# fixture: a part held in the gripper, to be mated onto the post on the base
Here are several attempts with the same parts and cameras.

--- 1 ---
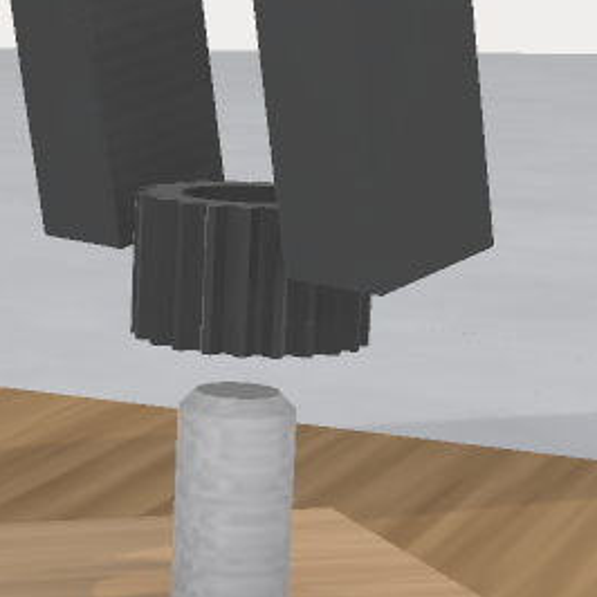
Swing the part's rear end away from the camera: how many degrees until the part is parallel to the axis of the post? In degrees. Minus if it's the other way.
0
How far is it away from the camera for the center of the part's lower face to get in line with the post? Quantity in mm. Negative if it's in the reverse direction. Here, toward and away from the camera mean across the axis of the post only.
-6
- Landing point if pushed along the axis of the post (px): [247, 380]

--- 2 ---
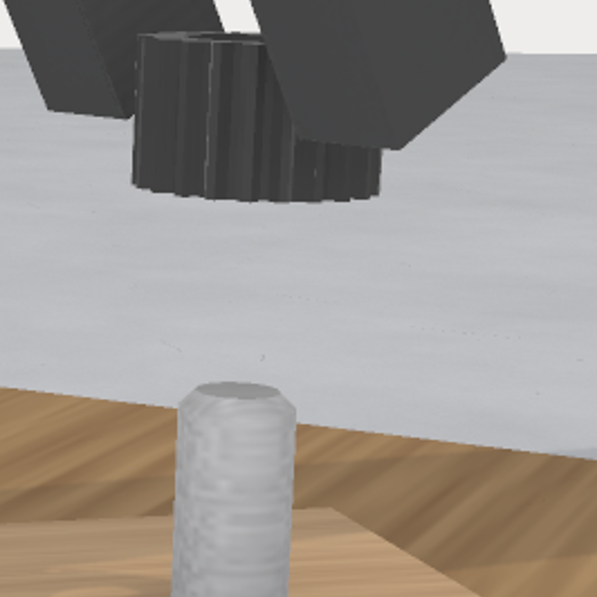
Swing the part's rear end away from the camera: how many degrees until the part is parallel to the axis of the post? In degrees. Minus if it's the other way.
0
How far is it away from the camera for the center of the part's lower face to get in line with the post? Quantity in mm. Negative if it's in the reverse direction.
+2
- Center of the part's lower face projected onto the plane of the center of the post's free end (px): [246, 393]

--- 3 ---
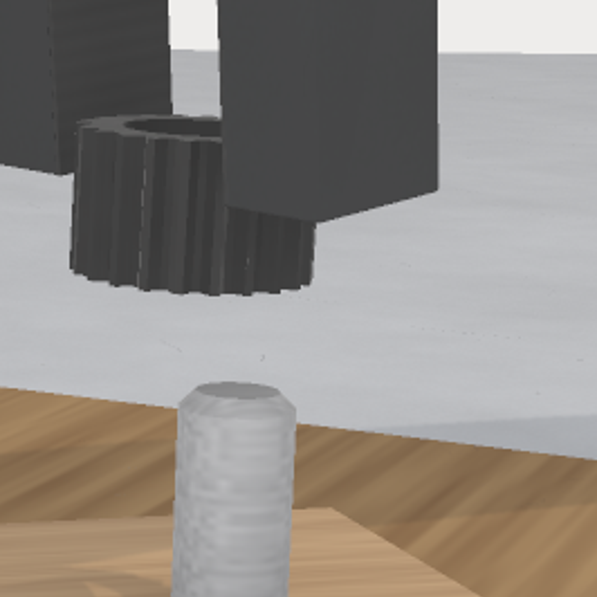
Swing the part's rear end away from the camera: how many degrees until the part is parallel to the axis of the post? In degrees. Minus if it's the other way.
+1
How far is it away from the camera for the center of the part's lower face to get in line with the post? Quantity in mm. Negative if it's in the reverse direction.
0
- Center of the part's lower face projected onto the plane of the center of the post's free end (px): [185, 388]

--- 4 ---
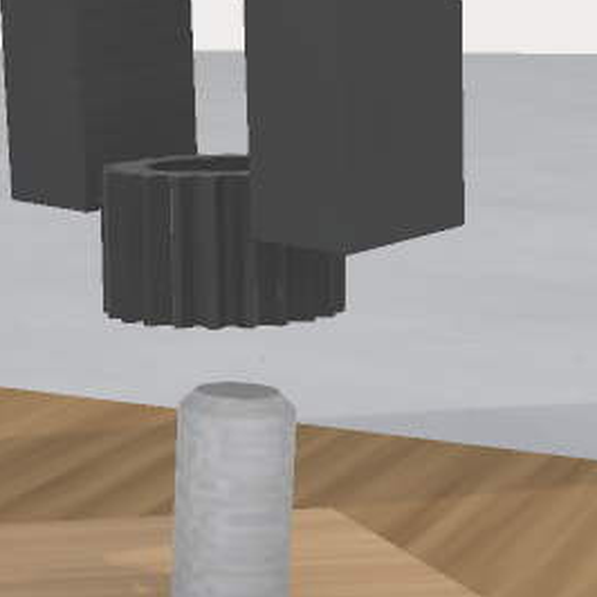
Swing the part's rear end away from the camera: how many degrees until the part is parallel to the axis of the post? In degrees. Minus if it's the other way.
0
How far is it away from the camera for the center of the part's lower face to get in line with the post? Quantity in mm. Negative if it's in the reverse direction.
-2
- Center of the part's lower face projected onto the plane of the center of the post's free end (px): [220, 386]

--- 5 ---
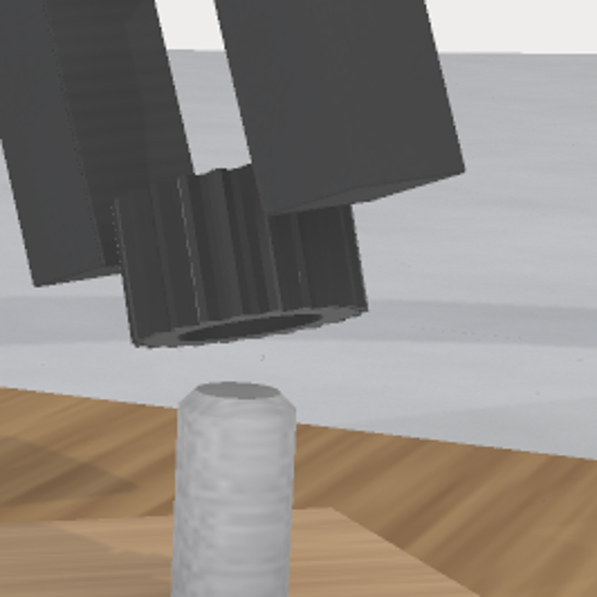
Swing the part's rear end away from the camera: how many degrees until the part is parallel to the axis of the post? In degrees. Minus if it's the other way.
-16
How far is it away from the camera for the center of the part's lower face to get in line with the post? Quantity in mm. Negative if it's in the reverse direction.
-5
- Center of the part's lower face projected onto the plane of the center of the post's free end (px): [247, 382]

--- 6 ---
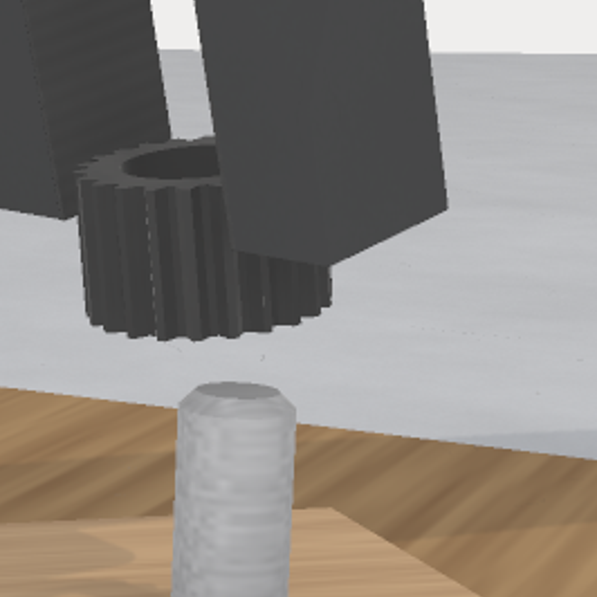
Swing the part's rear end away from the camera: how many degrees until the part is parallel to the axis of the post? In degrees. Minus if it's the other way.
+6
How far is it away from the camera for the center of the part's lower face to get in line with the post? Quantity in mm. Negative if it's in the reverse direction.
+4
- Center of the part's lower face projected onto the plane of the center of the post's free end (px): [204, 395]

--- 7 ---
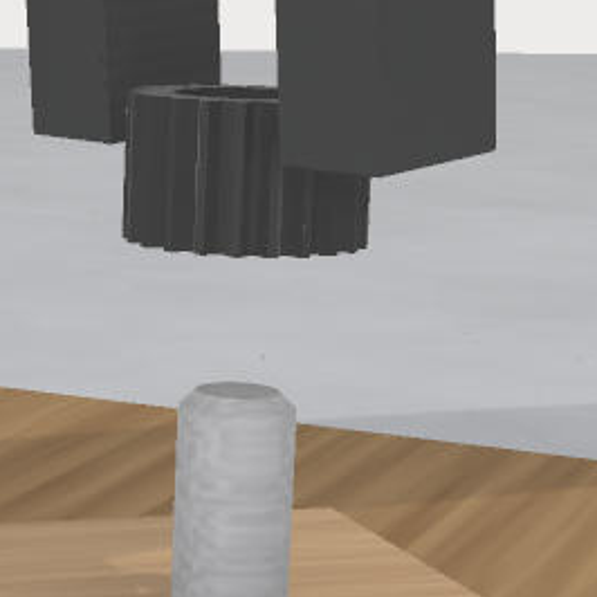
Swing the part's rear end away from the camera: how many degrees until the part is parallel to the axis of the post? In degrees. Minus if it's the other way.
0
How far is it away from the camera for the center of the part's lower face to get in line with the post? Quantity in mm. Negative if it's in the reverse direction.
0
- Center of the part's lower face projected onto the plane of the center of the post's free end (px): [237, 390]

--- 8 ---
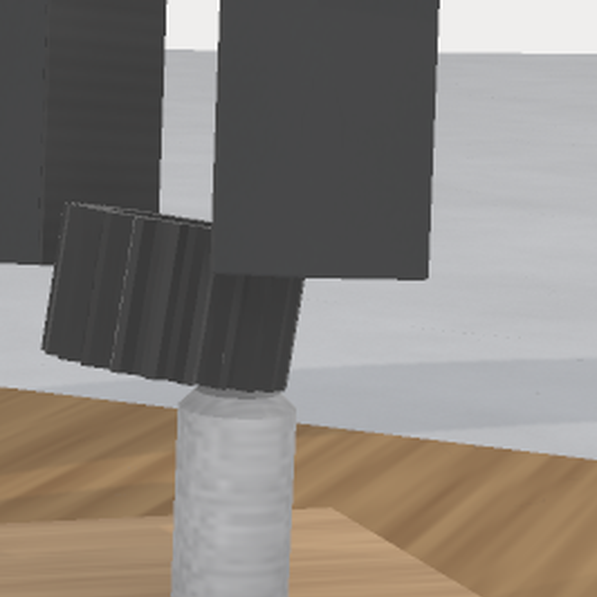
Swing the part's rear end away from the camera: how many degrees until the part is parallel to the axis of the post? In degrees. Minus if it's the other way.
-6
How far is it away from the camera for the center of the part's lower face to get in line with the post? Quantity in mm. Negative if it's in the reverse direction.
+8
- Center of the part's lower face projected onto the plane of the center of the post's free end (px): [161, 401]
